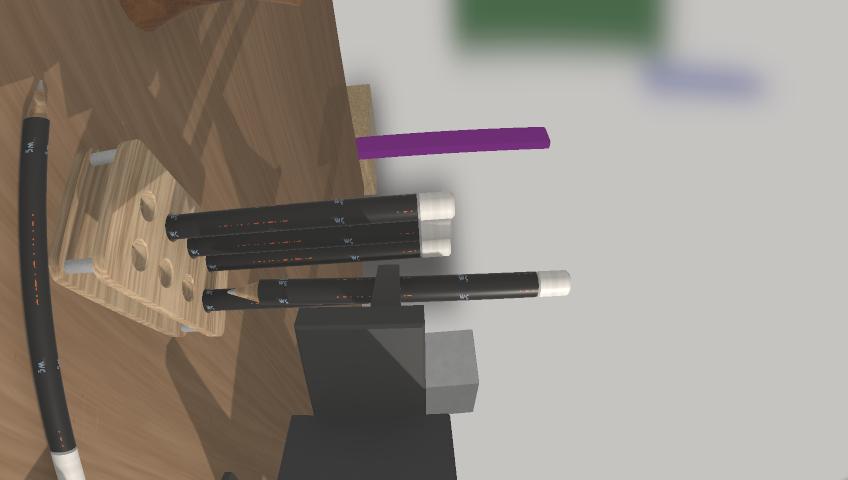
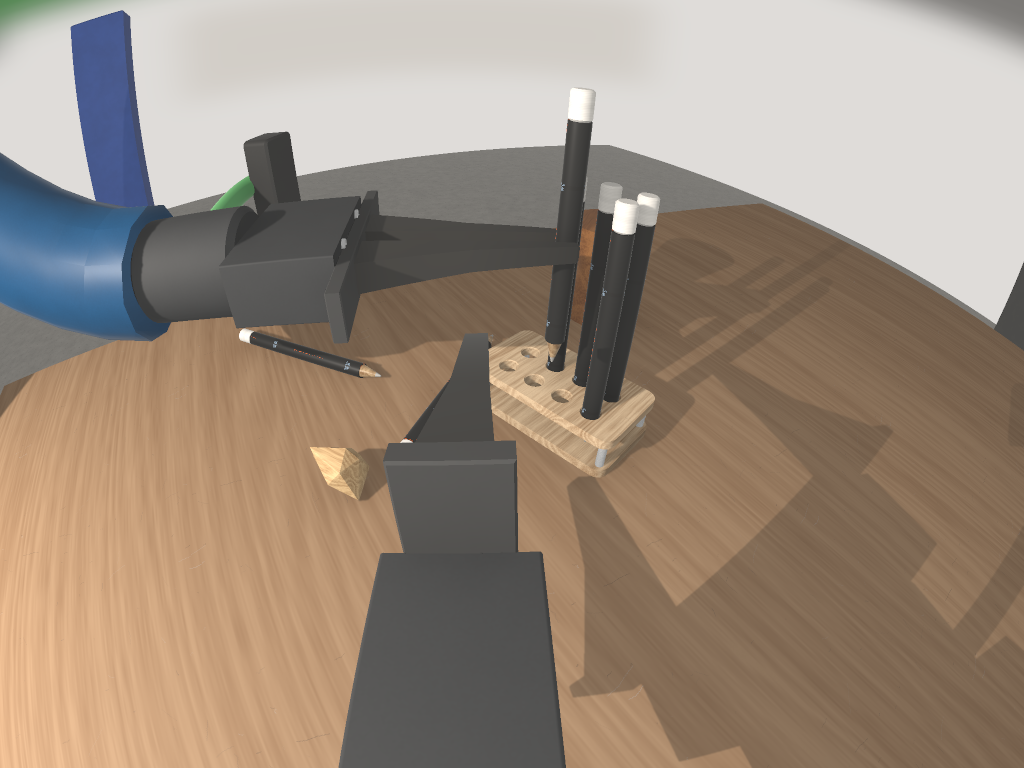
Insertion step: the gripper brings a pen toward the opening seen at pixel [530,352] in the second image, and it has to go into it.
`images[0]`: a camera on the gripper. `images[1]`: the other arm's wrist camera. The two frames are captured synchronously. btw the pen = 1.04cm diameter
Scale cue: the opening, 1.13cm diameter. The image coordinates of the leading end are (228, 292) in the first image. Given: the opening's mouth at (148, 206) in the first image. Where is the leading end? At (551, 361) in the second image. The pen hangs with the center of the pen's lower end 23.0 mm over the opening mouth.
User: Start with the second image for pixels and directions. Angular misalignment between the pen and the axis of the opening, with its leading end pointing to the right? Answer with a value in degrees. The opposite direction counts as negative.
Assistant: 0
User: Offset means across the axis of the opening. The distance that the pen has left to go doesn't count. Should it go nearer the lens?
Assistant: No
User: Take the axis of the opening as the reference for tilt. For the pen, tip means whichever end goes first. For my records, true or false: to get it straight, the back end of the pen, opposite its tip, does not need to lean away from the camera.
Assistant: False
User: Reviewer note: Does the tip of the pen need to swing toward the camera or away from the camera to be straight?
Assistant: The tip needs to swing 3° toward the camera.
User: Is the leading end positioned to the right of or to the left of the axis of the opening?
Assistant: Right
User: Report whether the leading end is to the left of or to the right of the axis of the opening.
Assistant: Right
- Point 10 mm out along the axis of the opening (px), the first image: (169, 203)
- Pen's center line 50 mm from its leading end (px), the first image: (345, 290)
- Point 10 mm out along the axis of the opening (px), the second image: (531, 339)
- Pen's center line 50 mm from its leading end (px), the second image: (562, 279)
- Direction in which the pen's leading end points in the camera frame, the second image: [-0.06, 0.77, 0.64]
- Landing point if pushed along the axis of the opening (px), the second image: (547, 394)
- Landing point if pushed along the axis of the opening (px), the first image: (180, 294)
